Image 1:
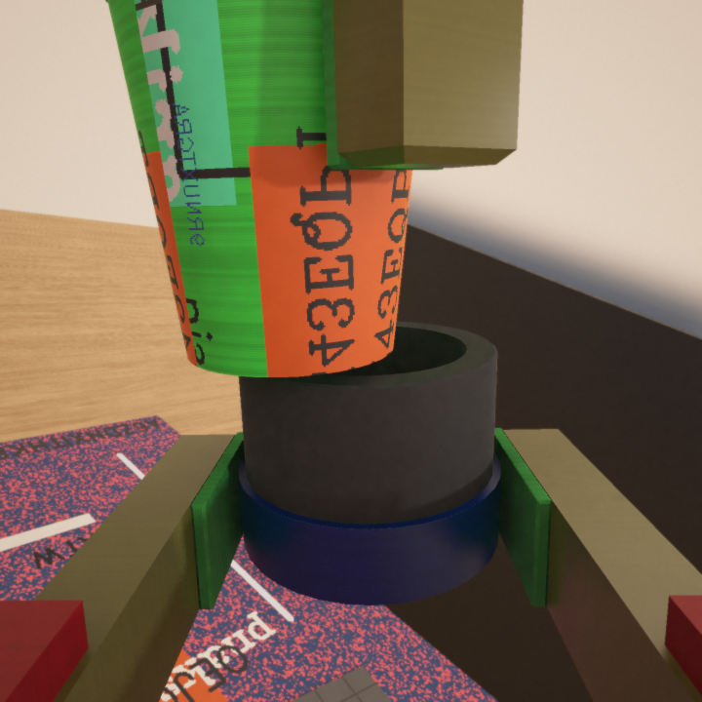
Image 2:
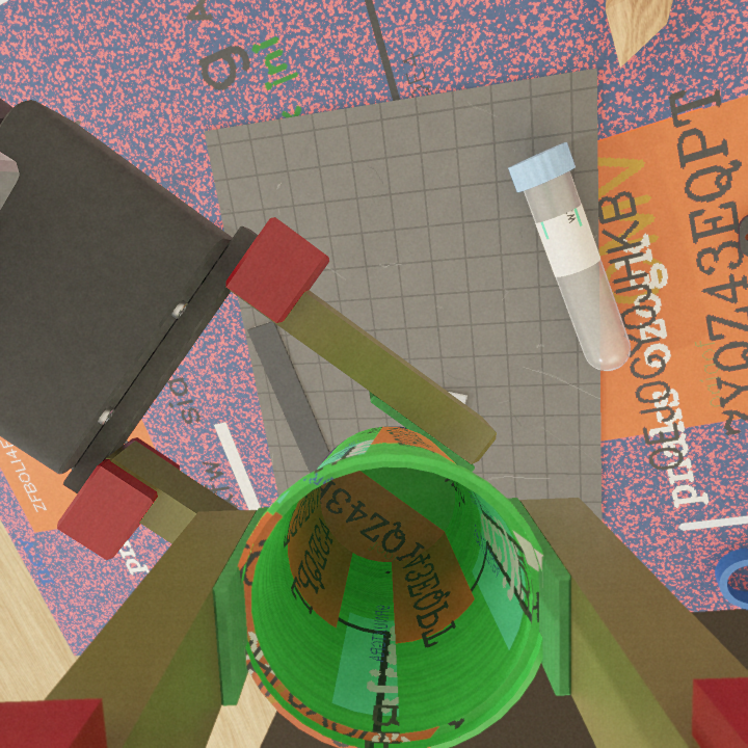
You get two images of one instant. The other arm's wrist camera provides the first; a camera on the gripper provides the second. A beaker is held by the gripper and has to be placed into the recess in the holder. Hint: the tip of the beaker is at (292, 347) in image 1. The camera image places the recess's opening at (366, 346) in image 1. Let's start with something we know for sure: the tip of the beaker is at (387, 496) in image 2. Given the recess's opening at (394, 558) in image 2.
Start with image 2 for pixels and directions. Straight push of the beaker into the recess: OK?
No. Shift the beaker 17.0 mm away from the camera. Then guide it straight in.
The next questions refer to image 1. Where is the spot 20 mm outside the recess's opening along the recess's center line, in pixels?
(364, 239)
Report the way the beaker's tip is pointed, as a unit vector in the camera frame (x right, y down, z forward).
[0.03, 0.97, 0.26]
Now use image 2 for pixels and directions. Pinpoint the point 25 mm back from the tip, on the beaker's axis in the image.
(389, 536)
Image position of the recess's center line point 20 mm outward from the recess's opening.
(396, 596)
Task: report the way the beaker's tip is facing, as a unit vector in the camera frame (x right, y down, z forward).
[0.01, -0.13, 0.99]
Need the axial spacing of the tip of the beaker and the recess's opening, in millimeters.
3.1
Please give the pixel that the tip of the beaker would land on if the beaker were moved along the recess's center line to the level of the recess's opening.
(387, 492)
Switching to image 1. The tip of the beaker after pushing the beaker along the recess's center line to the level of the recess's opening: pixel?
(293, 364)
